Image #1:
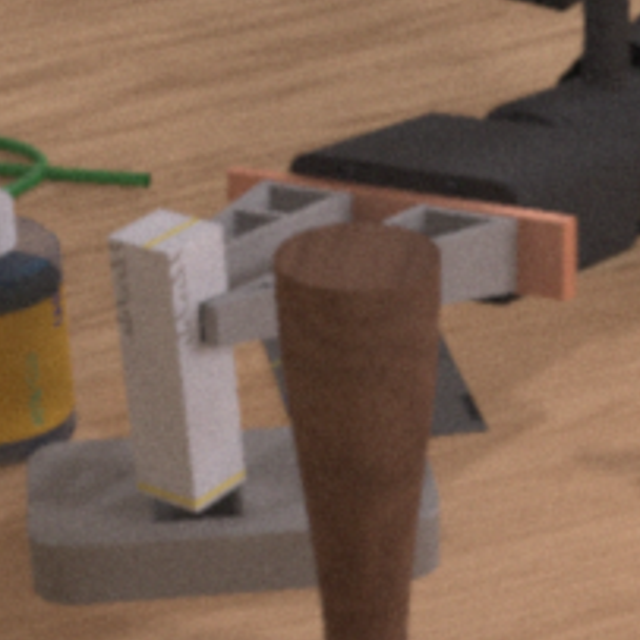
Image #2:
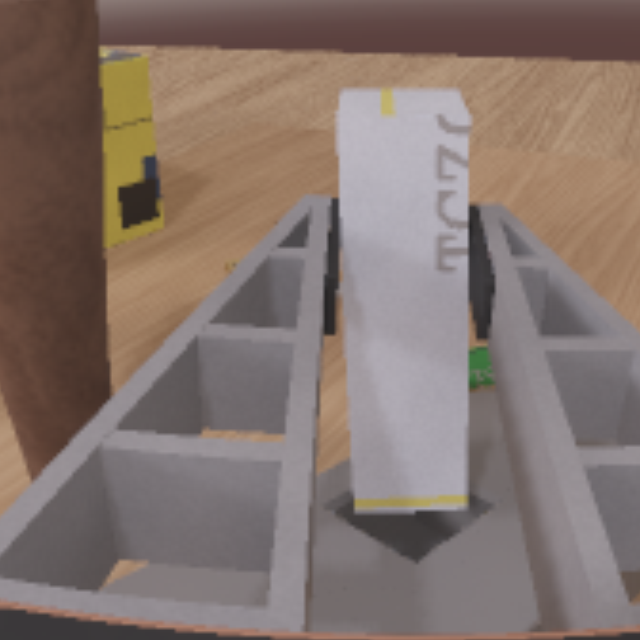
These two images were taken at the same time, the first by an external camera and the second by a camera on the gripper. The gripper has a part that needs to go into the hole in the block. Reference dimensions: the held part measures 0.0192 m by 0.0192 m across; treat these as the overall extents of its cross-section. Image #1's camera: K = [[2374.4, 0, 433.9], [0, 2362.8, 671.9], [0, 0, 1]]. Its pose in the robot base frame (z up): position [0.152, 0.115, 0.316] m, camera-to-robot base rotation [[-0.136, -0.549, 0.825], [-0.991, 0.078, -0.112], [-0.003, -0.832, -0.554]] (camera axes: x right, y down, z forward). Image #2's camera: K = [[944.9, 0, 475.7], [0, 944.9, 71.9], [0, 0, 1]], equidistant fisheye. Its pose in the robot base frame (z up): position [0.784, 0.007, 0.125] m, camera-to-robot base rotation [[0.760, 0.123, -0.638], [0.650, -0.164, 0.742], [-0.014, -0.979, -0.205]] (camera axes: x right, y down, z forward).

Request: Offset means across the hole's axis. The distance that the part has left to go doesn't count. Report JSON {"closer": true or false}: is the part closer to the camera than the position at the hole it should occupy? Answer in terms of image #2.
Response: {"closer": false}
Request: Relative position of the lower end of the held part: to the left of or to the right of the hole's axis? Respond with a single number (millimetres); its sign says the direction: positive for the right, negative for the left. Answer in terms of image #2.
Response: -0.6
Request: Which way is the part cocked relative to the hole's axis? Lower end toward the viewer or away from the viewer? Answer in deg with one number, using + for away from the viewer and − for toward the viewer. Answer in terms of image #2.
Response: -1.3
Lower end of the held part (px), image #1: (191, 486)
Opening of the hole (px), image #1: (195, 497)
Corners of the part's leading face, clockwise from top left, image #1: (138, 492), (187, 460), (245, 479), (196, 512)
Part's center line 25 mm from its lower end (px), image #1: (182, 398)
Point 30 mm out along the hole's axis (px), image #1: (188, 392)
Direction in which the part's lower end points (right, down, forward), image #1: [0.04, 0.83, 0.56]
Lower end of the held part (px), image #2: (408, 480)
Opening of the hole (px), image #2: (413, 504)
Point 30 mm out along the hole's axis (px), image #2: (405, 362)
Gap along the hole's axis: 4.3 mm
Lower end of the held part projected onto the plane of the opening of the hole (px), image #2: (409, 498)
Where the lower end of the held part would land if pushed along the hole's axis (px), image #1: (192, 500)
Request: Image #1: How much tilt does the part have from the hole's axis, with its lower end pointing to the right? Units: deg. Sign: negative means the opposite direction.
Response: 1.9
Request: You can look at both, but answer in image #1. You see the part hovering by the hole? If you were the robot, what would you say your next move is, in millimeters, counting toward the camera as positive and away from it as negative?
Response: -1.6 mm
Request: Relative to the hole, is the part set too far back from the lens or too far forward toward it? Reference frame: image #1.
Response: Too far forward toward the lens, 1.6 mm.
